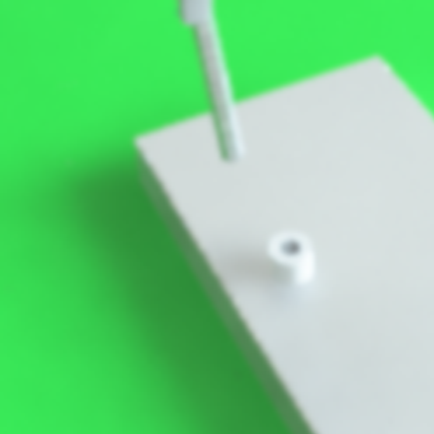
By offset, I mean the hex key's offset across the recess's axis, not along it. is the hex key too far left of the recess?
yes

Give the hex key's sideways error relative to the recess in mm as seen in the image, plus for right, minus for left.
-11 mm

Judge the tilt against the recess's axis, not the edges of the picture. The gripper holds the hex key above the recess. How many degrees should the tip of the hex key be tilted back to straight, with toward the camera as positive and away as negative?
-16°

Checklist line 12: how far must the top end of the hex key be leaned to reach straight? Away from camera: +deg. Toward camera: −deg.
-16°

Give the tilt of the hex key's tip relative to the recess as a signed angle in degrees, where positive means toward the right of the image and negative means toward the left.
+8°

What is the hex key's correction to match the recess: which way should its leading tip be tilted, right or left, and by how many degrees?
Left, 8 degrees

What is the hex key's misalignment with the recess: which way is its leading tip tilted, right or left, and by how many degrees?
Right, 8 degrees

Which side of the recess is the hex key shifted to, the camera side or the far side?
The far side, 19 mm.

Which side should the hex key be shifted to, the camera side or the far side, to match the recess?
The camera side, 19 mm.

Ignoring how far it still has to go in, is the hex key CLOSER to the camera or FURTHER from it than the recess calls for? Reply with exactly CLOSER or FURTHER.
FURTHER
